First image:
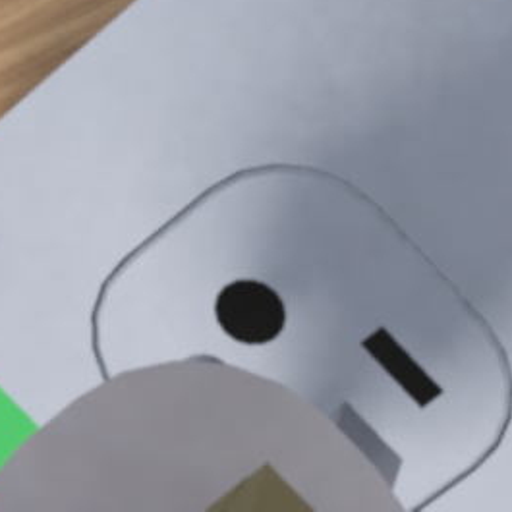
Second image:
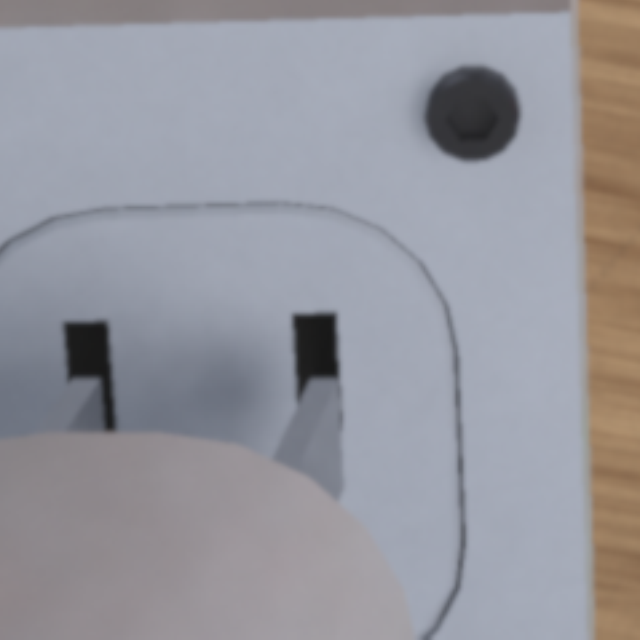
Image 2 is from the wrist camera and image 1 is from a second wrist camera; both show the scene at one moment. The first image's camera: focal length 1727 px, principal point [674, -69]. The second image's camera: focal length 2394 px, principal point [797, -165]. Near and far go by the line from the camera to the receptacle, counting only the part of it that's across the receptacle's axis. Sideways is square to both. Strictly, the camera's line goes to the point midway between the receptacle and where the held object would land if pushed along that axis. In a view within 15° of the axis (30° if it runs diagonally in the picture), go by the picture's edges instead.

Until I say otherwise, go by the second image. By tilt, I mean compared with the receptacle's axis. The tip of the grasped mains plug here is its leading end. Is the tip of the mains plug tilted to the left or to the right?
The tip is tilted to the right.
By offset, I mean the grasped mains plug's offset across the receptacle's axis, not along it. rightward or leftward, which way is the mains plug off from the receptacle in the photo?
rightward
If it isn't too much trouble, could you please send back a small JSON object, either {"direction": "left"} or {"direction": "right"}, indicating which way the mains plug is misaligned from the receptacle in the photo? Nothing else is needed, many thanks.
{"direction": "right"}
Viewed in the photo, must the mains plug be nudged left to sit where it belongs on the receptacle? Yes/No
Yes
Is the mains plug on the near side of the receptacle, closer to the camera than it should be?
Yes
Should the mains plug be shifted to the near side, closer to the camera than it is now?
No
